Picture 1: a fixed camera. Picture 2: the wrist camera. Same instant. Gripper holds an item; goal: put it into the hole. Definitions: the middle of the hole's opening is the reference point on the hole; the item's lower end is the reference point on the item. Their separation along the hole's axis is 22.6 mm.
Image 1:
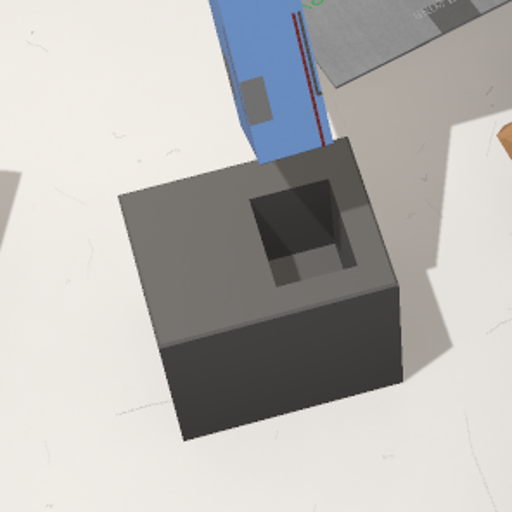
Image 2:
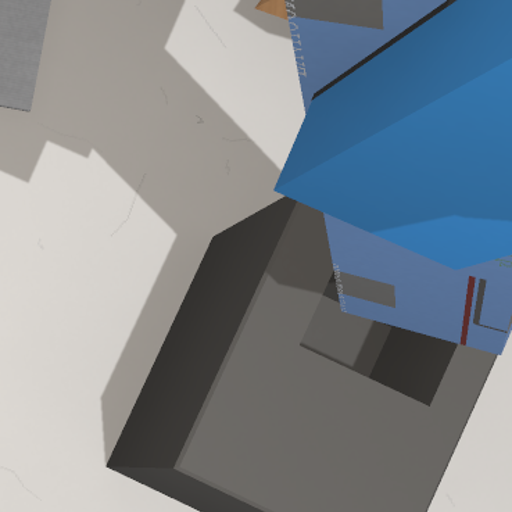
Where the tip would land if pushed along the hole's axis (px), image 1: (295,207)
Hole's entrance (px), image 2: (386,326)
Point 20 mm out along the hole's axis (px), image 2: (470,307)
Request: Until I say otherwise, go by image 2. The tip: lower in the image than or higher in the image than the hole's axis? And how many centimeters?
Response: Higher, 0.38 cm
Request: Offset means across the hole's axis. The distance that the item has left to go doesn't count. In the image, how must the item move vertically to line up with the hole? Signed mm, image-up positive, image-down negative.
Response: -3.8 mm
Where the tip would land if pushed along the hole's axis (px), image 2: (349,308)
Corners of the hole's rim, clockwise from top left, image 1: (249,199), (328,178), (357,265), (276,287)
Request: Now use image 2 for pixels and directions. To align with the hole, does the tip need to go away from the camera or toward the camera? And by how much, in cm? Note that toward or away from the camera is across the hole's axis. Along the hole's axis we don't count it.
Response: Away, 0.43 cm
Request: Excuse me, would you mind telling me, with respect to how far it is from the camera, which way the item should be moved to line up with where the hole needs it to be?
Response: Farther from the camera
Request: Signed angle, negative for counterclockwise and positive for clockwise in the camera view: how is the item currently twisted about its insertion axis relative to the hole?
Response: -2°
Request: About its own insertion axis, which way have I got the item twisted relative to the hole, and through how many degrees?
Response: Counterclockwise, through 2 degrees.
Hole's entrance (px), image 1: (302,232)
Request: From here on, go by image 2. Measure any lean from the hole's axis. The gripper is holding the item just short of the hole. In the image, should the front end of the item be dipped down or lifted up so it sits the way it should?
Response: up
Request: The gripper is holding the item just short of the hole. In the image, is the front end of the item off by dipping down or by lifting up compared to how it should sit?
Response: down
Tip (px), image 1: (286,135)
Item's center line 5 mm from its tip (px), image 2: (440,269)
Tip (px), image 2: (439,283)
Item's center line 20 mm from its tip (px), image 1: (260,29)
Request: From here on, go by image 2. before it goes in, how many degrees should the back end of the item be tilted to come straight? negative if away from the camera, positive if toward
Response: -25°
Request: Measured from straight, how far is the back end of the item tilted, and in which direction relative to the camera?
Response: 25°, toward the camera
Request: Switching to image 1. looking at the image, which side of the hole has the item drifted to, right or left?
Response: left
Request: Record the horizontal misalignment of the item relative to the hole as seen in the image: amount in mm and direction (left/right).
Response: 0.8 mm left
